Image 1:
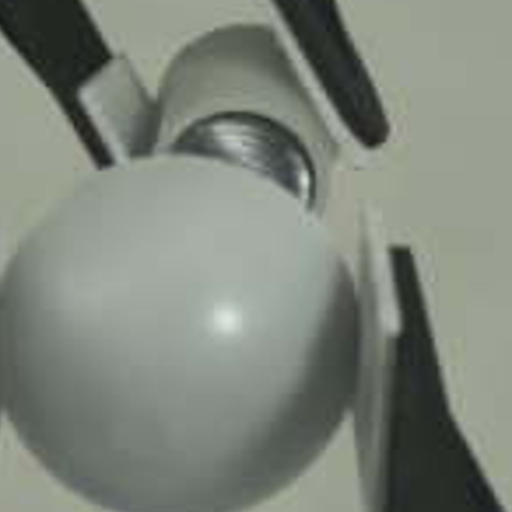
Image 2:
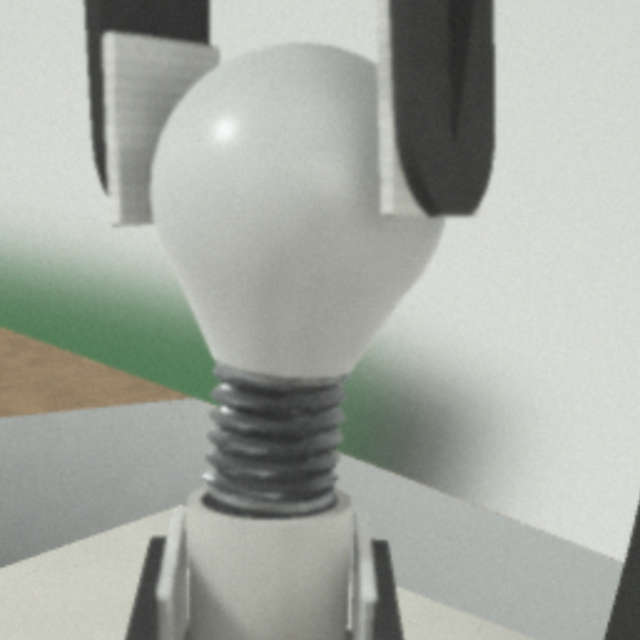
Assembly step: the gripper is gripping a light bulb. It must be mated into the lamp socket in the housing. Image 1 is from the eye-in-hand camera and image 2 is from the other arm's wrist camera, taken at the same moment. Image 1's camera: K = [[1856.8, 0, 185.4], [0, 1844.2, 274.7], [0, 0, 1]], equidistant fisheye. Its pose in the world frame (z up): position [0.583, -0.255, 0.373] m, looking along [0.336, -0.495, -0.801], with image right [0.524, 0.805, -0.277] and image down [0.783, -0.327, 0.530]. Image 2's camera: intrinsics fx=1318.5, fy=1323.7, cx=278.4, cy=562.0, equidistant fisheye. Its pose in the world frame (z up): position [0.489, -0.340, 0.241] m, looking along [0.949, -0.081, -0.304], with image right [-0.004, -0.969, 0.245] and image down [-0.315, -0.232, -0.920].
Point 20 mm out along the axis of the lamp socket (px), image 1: (227, 256)
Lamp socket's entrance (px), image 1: (239, 182)
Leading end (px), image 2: (269, 493)
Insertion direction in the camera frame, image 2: [-0.01, 0.95, 0.33]
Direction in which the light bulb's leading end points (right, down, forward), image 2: [-0.10, 0.93, 0.36]

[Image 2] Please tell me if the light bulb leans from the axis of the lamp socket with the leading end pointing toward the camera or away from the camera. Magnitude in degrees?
2 degrees away

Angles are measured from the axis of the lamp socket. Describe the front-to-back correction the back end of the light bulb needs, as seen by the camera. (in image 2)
Leaning away from the camera
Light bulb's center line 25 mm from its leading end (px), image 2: (289, 296)
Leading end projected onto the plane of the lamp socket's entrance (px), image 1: (238, 181)

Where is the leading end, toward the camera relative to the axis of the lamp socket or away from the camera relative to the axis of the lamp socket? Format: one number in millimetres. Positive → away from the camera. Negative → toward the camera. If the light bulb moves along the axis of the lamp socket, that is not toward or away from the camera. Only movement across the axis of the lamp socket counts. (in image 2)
0
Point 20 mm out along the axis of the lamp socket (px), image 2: (270, 341)
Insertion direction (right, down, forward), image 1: [0.09, -0.43, 0.90]
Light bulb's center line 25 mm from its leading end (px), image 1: (200, 280)
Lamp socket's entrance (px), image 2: (269, 499)
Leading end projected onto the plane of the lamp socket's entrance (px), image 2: (269, 500)
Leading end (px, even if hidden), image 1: (238, 184)

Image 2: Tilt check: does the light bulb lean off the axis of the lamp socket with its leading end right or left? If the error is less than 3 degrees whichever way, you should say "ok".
Left

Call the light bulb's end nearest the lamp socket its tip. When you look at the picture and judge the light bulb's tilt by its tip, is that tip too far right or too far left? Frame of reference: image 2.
The tip is too far left.
